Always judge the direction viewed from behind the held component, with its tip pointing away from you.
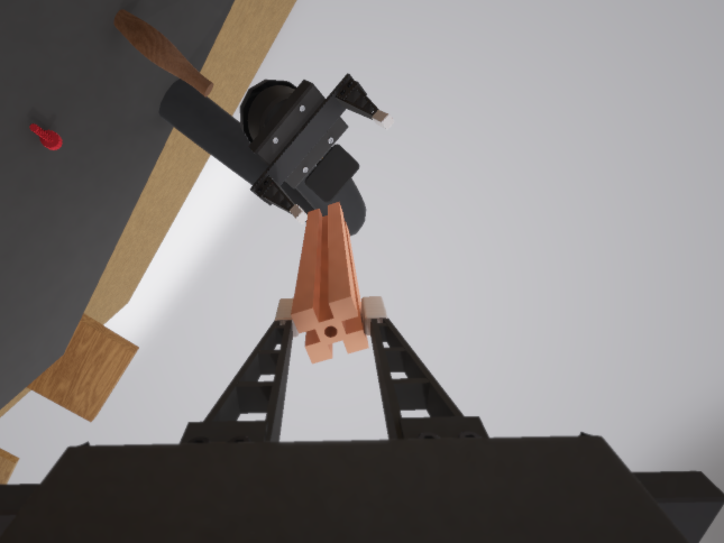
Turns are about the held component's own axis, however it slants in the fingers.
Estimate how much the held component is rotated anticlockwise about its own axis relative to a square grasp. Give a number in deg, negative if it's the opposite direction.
+17
